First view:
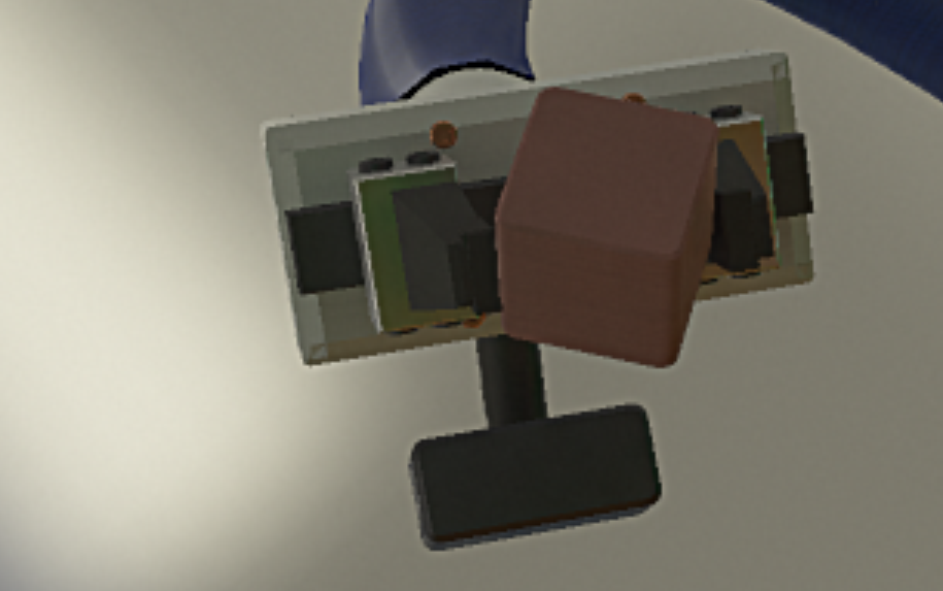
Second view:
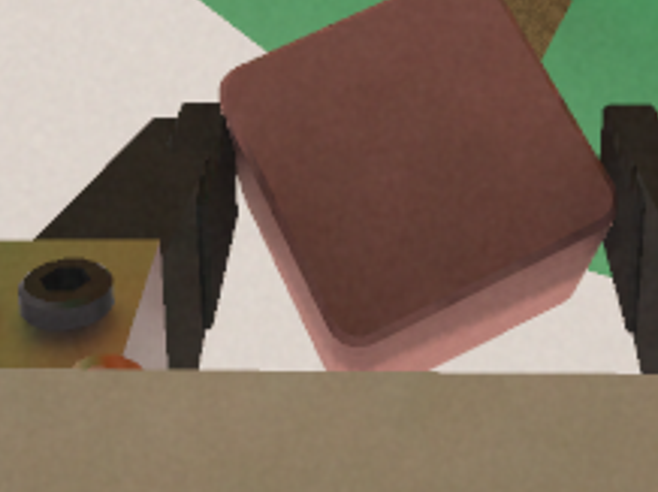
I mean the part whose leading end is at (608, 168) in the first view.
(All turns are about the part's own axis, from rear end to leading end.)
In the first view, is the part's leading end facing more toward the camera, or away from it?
Toward
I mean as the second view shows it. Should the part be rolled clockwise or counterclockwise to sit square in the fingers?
Clockwise
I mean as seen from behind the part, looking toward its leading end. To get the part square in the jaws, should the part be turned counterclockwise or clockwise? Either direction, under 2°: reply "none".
Clockwise
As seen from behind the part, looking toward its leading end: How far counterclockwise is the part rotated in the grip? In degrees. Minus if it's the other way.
27.1
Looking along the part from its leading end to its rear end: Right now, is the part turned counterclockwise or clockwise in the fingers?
Clockwise
